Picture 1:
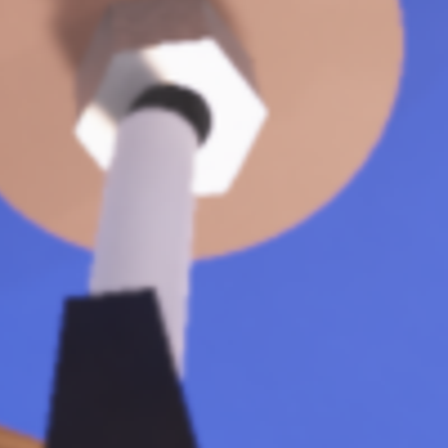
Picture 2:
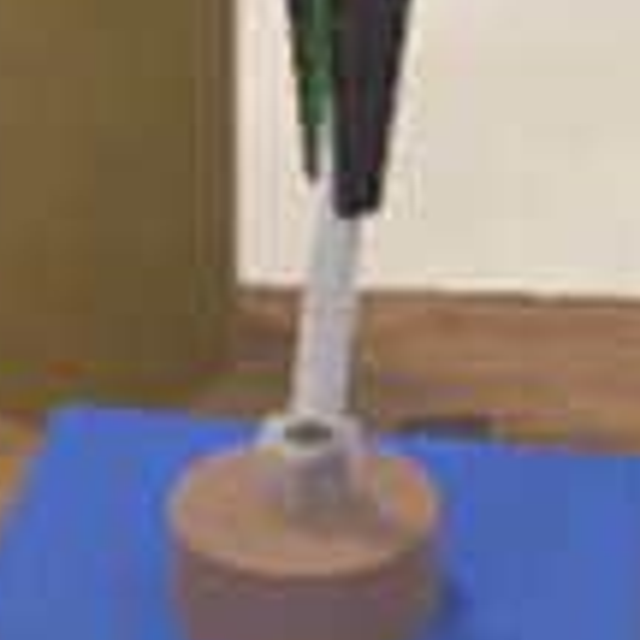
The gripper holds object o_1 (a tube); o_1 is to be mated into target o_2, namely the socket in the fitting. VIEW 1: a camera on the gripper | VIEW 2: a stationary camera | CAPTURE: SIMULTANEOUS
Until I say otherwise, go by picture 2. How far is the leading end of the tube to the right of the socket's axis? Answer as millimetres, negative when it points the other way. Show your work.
Tip at (318, 405), socket at (308, 433)
Gap along the axis ≈ 3.9 mm
Pushed straight in, it lands at (318, 431)
Its miss has a component of 10.3 px right
Scale that way ≈ 7.45 px/mm
Offset = 10.3 / 7.45 = 1.4 mm
Answer: +1.4
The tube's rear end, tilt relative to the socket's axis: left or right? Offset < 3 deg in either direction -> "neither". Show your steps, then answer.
Tip at (318, 405)
20 mm back along its center line: (333, 267)
If it were straight, that would be at (318, 273)
The difference has a component of 14.6 px right
At about 7.54 px/mm, that's 14.6 / 7.54 = 1.9 mm
Its rear end leans asin(1.9 / 20) = 5° that way, so its tip points left
Answer: Right
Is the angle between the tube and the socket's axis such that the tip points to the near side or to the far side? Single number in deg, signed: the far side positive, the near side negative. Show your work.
If it were straight, the tube would be seen about 60° from end-on
It's seen about 66° from end-on
Its rear end leans 66 - 60 = 6° to the far side, so its tip points to the near side
Answer: -6
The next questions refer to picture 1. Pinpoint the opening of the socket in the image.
(171, 122)
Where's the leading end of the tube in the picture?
(154, 148)
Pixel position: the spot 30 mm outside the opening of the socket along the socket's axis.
(202, 321)
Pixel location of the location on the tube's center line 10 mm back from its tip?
(146, 217)
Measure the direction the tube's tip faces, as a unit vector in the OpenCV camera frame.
[0.11, -0.47, 0.88]
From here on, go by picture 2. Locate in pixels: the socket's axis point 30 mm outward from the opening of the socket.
(308, 234)
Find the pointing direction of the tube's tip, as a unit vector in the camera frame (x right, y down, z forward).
[-0.12, 0.96, 0.27]
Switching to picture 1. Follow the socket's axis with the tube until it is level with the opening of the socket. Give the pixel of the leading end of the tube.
(151, 125)
